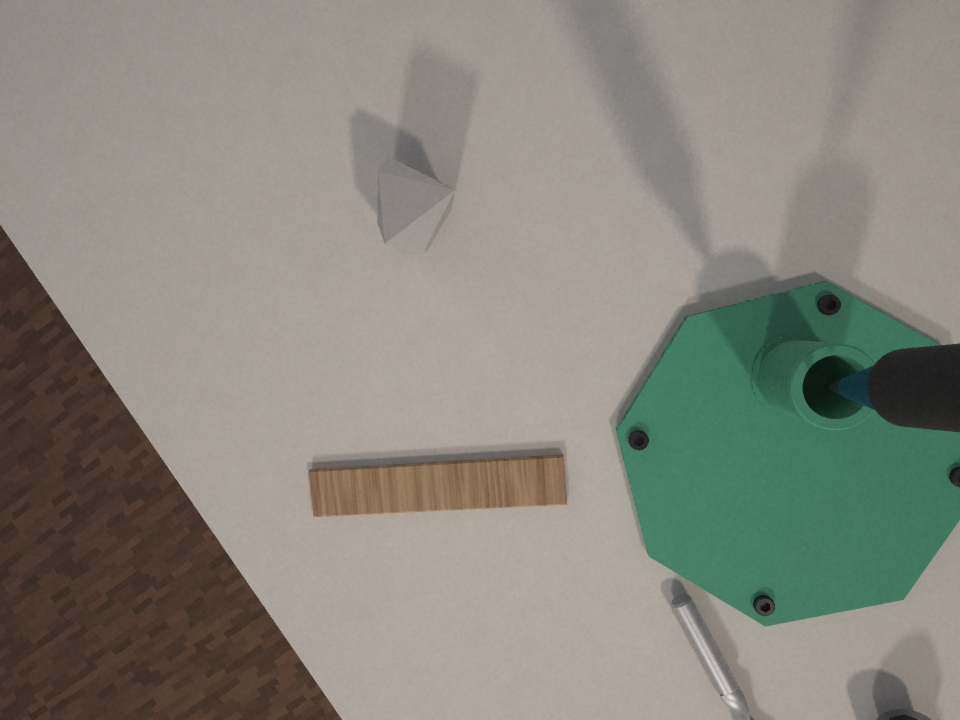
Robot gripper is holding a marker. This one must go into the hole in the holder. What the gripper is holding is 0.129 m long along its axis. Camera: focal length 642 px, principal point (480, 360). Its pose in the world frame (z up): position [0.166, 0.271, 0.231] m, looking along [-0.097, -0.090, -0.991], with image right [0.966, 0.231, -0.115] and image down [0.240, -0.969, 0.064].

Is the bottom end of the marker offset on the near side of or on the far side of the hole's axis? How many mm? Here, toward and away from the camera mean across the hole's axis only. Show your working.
Leading end at (831, 387), hole at (836, 387)
Gap along the axis ≈ 6.1 mm
Pushed straight in, it lands at (822, 385)
Its miss has a component of 13.6 px to the near side
Scale that way ≈ 3.62 px/mm
Offset = 13.6 / 3.62 = 3.8 mm
Final answer: Near side, 3.8 mm

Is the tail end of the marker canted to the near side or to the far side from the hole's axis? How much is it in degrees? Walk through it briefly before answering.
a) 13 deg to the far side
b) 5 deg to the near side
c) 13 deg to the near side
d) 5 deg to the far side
Leading end at (831, 387)
30 mm back along its center line: (901, 387)
If it were straight, that would be at (886, 401)
The difference has a component of 10.9 px to the far side
At about 4.53 px/mm, that's 10.9 / 4.53 = 2.4 mm
Its tail end leans asin(2.4 / 30) = 5° that way, so its leading end points to the near side
Final answer: d

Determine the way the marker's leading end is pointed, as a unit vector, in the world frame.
[-0.08, -0.13, -0.99]

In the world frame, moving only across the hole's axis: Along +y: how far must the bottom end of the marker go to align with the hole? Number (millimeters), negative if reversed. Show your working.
Move toward the bottom of the picture ≈ -0.4 mm, along [-0.01, -1.00, 0.00]
Move to the far side ≈ 3.8 mm, along [1.00, -0.01, 0.00]
y: -0.4 × -1.0 + 3.8 × -0.01 = 0.4 mm
Final answer: +0.4

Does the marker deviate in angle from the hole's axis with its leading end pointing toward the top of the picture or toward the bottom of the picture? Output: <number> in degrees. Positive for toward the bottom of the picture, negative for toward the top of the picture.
+7

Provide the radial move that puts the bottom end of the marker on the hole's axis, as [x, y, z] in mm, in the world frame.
[3.8, 0.3, 0.0]
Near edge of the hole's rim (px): (803, 379)
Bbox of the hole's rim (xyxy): [802, 355, 870, 419]
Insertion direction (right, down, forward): [0.12, -0.06, 0.99]
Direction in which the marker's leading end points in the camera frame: [0.01, 0.04, 1.00]
